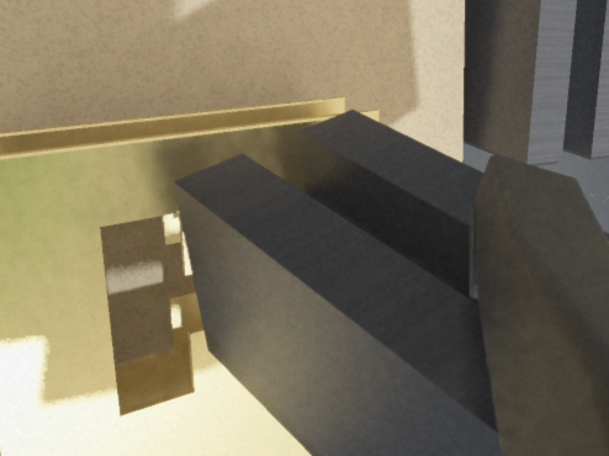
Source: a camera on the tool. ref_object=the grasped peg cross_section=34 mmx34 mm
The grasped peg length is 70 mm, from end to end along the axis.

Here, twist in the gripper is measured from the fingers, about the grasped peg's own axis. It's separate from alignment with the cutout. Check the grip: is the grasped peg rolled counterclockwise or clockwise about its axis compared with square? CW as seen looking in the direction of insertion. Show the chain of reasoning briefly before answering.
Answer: Across its tip, its midline runs from (194, 265) to (349, 188)
Square in the fingers, that would run from (194, 240) to (347, 209)
So it's rolled about 17° counterclockwise
Answer: Counterclockwise
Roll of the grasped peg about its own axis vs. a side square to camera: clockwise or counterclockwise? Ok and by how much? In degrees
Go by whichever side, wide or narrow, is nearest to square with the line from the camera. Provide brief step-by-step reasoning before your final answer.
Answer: Across its tip, its midline runs from (194, 265) to (349, 188)
Square to the camera, that would run from (219, 299) to (333, 152)
So it's rolled about 36° clockwise
Answer: 36 degrees clockwise
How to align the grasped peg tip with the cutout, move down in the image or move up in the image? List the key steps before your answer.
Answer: Tip at (278, 223), cutout at (216, 297)
Gap along the axis ≈ 6.5 mm
Pushed straight in, it lands at (266, 212)
Its miss has a component of 72.3 px up in the image
Scale that way ≈ 5.09 px/mm
Offset = 72.3 / 5.09 = 14.2 mm
Answer: Down
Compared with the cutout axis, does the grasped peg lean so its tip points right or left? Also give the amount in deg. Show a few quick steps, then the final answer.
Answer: Tip at (278, 223)
30 mm back along its center line: (392, 304)
If it were straight, that would be at (352, 288)
The difference has a component of 44.2 px right
At about 6.39 px/mm, that's 44.2 / 6.39 = 6.9 mm
Its rear end leans asin(6.9 / 30) = 13° that way, so its tip points left
Answer: 13 degrees left
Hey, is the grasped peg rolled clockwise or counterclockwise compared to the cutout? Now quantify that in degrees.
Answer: 10 degrees counterclockwise
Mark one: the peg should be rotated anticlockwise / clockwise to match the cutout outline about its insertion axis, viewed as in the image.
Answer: clockwise
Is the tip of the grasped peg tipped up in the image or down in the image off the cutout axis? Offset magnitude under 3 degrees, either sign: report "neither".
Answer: Up
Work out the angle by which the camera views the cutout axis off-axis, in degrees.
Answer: 29
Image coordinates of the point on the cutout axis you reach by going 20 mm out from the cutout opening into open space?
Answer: (252, 348)
